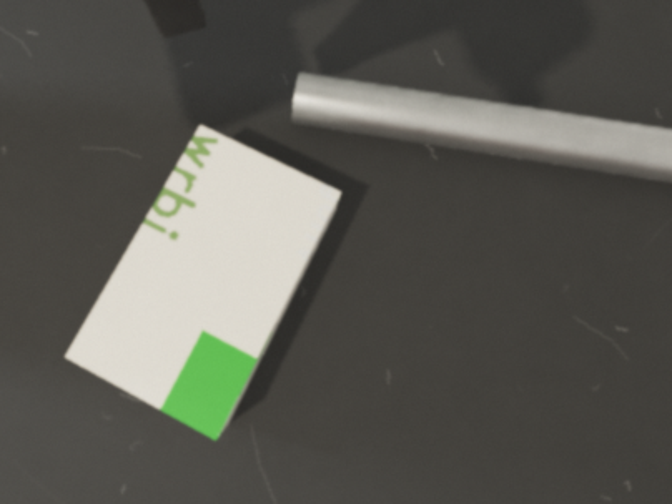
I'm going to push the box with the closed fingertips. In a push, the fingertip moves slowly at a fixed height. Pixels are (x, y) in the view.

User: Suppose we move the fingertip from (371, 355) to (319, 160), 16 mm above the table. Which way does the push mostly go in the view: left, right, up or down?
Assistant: up

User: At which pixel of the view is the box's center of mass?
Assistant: (214, 276)

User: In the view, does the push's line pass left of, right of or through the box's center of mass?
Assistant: Right of it

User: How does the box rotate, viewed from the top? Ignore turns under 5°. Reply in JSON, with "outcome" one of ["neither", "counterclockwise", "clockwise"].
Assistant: {"outcome": "counterclockwise"}
